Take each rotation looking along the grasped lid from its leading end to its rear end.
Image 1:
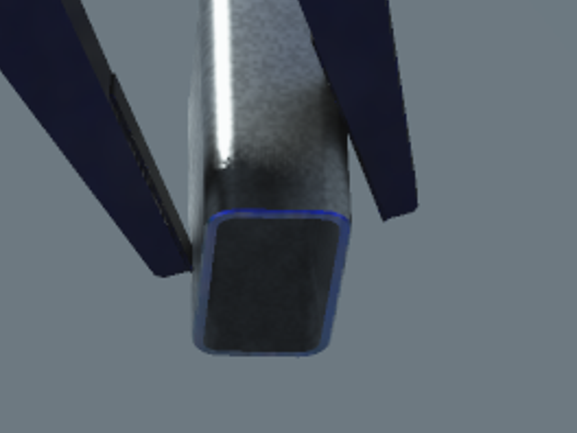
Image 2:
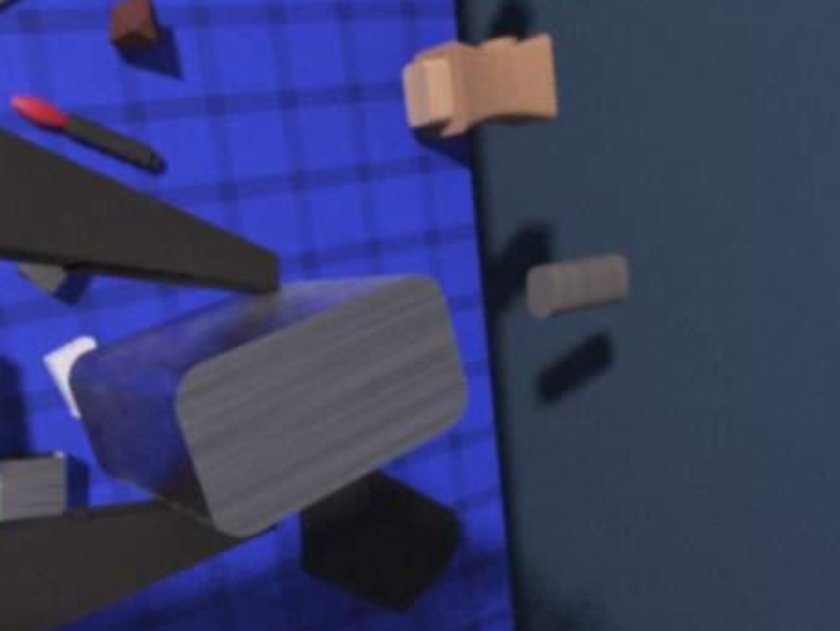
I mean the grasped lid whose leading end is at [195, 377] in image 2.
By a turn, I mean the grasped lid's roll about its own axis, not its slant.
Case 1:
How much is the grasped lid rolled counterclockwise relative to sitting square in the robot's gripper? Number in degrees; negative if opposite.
-22
